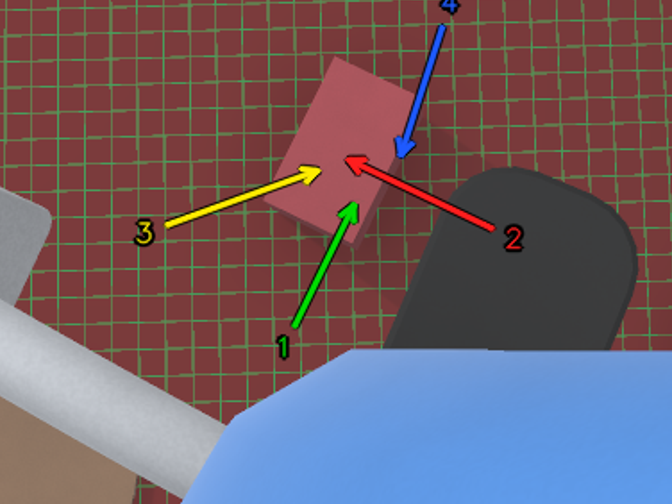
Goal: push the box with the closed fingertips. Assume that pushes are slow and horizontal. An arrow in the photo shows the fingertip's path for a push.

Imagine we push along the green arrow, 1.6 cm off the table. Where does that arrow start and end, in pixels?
From (294, 325) to (353, 205)

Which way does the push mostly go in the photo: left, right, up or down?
up

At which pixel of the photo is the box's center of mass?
(346, 156)

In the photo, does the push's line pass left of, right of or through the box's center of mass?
Right of it

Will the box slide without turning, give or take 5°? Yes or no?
No
